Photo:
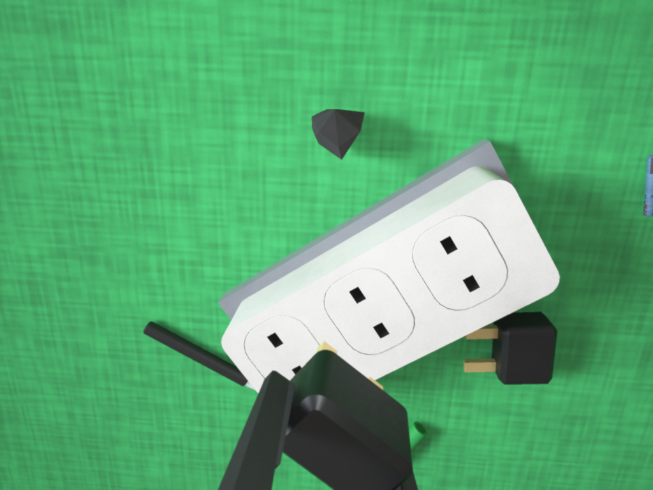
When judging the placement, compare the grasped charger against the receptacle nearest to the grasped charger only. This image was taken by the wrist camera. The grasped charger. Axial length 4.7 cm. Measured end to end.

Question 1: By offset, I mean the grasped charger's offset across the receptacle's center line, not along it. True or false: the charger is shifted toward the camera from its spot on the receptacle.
True
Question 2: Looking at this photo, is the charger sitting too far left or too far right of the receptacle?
It's sitting too far left.
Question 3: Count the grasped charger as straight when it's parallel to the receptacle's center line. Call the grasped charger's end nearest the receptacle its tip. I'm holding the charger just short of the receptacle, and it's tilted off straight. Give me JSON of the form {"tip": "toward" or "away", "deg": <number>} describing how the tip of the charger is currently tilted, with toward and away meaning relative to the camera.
{"tip": "away", "deg": 2}
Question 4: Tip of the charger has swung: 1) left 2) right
2
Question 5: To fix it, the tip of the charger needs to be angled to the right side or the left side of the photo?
It needs to be angled to the left side.
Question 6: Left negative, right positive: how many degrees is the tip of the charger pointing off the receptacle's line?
2°
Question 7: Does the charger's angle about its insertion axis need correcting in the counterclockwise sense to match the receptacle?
No.
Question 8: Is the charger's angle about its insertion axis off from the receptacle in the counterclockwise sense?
Yes.
